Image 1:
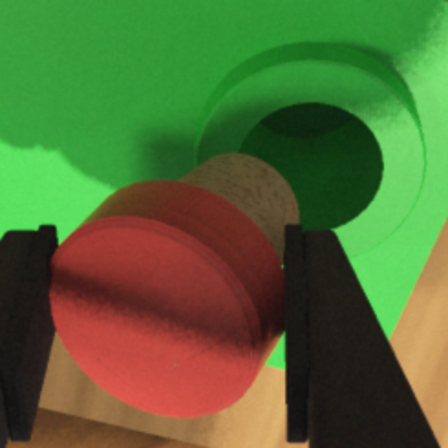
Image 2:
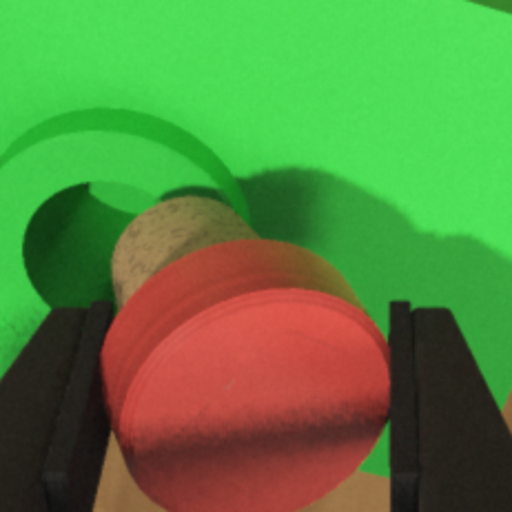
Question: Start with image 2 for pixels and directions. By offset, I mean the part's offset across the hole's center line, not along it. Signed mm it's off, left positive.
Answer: -8 mm
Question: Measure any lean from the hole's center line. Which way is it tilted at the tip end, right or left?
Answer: left
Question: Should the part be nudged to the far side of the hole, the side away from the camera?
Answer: Yes
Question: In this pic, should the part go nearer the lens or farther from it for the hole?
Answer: Farther
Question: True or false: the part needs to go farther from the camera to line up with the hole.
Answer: True
